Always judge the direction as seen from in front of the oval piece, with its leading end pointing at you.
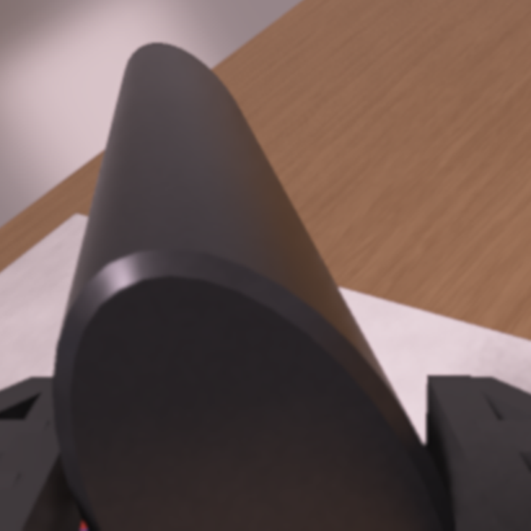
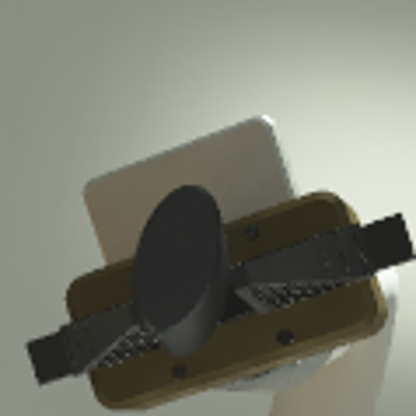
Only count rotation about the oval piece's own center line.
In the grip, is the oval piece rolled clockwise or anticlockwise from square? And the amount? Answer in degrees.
Clockwise, 30°

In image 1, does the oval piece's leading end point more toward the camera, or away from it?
Away

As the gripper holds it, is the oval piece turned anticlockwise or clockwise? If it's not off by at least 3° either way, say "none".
Clockwise
